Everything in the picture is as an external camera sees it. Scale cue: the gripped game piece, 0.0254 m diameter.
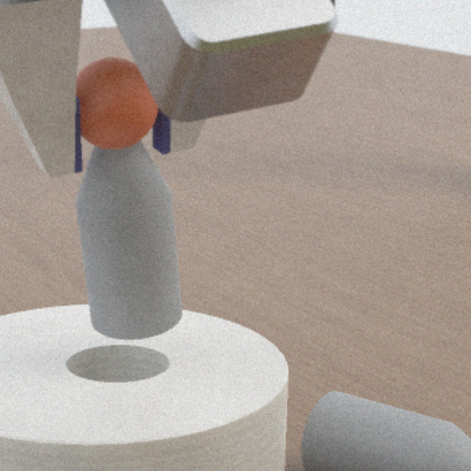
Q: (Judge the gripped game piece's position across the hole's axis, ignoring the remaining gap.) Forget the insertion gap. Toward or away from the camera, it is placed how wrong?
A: Too far away from the camera
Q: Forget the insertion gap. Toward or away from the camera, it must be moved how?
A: Toward the camera
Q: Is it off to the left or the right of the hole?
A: right
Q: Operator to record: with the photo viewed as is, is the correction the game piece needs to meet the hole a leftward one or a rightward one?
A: Leftward
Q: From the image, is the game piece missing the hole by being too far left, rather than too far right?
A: No
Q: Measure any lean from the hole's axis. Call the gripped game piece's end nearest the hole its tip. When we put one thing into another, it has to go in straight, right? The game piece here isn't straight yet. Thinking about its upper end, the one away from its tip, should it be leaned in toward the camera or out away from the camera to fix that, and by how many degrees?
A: Out away from the camera, 8 degrees.
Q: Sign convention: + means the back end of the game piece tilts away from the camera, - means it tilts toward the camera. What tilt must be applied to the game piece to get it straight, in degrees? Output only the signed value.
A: +8
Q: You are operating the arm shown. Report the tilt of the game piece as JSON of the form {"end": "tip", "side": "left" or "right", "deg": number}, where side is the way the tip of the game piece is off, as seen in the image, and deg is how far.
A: {"end": "tip", "side": "right", "deg": 5}
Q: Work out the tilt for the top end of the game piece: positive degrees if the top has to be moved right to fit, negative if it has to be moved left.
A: +5°
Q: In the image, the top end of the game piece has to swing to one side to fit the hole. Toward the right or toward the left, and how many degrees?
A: Toward the right, 5°
